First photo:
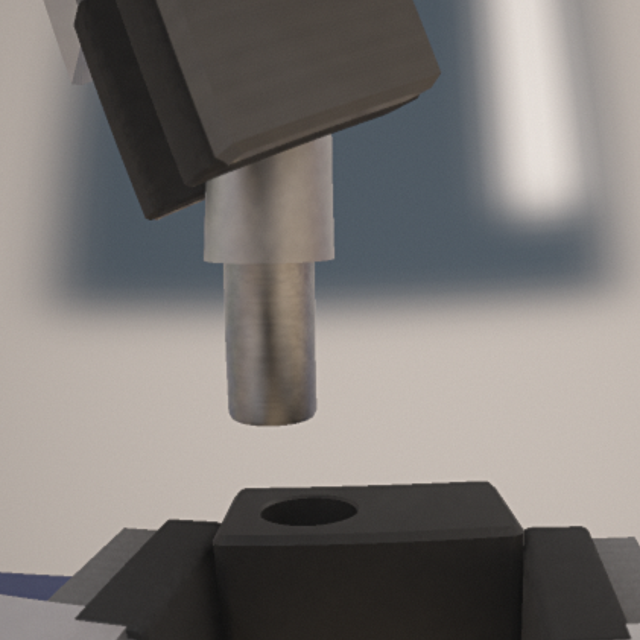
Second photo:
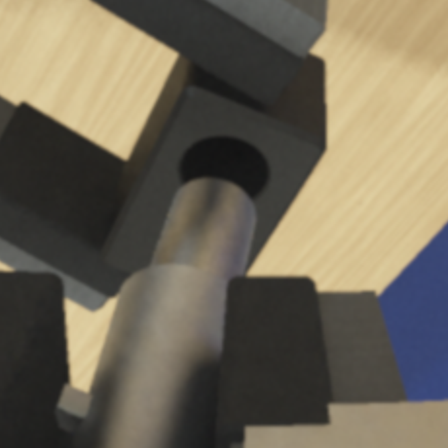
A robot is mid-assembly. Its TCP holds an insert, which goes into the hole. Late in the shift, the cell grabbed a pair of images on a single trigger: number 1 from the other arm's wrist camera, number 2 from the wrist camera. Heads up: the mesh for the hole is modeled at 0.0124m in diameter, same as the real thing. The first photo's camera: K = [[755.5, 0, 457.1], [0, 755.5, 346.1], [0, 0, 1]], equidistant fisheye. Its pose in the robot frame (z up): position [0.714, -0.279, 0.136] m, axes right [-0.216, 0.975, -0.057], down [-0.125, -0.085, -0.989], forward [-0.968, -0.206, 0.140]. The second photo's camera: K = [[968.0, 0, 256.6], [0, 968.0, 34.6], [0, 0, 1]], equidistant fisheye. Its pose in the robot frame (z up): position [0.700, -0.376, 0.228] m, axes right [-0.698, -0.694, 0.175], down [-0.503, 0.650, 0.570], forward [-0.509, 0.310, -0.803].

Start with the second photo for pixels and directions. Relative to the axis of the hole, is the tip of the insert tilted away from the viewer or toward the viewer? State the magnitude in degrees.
Away, 0.7°

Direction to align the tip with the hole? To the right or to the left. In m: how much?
Right, 0.0006 m

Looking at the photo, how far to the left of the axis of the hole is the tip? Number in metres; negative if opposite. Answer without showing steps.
0.0006

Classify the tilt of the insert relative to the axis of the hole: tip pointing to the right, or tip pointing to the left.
Right

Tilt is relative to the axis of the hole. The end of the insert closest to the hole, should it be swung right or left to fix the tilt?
It should be swung left.

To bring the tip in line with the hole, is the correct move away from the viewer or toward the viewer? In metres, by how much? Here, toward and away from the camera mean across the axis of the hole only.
Away, 0.0041 m
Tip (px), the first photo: [272, 414]
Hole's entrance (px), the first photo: [308, 509]
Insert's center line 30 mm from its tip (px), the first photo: [269, 164]
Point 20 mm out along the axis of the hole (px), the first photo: [301, 353]
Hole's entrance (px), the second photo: [224, 173]
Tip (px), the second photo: [214, 210]
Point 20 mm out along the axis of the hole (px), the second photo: [211, 272]
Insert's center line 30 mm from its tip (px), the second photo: [163, 388]
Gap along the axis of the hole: 0.0128 m
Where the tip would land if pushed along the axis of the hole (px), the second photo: [222, 149]
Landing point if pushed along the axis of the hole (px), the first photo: [278, 514]

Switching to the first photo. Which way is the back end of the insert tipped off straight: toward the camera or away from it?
The back end is tipped toward the camera.

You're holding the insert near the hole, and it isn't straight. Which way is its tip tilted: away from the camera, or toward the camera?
away
